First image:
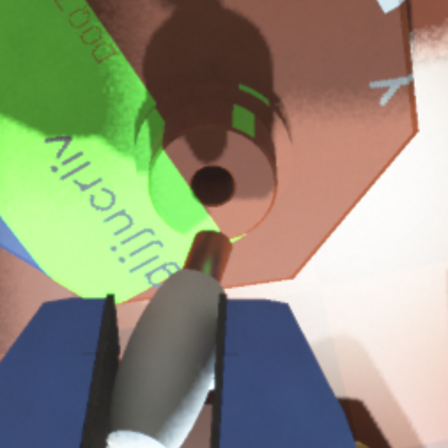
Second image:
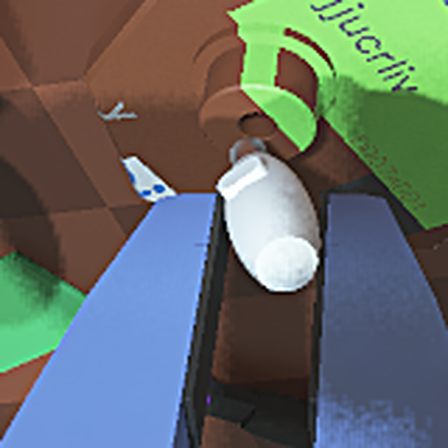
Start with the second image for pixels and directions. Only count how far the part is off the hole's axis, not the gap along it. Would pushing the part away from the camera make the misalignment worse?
No

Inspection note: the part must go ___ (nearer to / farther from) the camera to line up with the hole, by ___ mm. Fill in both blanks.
Farther from, 3.3 mm

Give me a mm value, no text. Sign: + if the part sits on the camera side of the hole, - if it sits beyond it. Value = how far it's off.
3.3

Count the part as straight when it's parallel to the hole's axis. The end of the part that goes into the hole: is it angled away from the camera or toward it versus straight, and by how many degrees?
Away from the camera, 26°

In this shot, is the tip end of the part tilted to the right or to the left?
It's tilted to the left.

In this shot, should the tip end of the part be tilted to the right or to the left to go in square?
It should be tilted to the right.

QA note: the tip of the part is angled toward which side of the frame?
Left

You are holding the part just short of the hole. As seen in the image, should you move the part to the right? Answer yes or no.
Yes

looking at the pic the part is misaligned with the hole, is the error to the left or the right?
to the left
